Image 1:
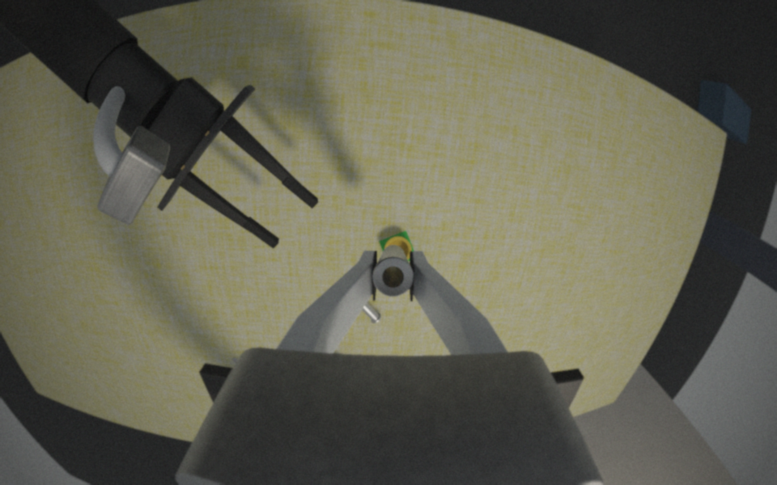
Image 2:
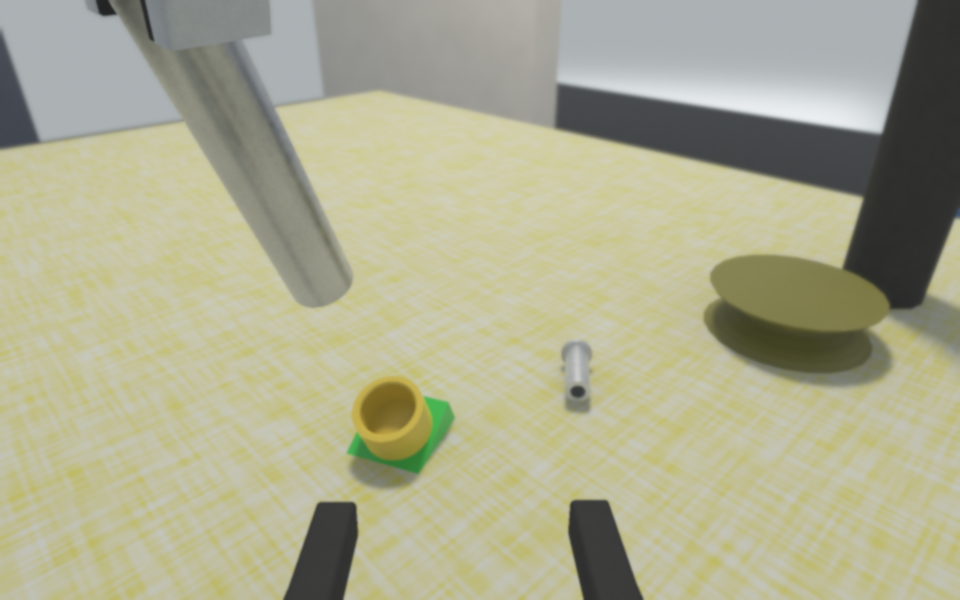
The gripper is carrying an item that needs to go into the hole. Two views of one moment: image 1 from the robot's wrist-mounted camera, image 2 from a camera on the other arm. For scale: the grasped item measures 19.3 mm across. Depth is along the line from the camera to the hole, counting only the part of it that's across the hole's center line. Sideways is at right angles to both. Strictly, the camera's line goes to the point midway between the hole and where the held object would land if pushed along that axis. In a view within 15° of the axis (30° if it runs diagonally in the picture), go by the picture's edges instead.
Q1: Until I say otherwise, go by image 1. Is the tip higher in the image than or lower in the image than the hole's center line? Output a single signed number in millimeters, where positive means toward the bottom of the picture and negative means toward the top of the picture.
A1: -0.6
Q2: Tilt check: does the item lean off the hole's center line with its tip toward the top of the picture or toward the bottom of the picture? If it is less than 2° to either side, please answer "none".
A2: none
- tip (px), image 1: (393,256)
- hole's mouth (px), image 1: (398,250)
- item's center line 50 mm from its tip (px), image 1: (393,261)
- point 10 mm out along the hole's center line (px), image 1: (398,251)
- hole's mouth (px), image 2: (387,407)
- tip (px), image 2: (322,282)
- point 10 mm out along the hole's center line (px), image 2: (380,395)
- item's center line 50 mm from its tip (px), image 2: (249,148)
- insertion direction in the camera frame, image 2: [0.15, 0.62, 0.77]
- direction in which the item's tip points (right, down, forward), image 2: [0.15, 0.62, 0.77]
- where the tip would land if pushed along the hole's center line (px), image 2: (394,415)
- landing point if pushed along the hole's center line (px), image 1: (393,249)
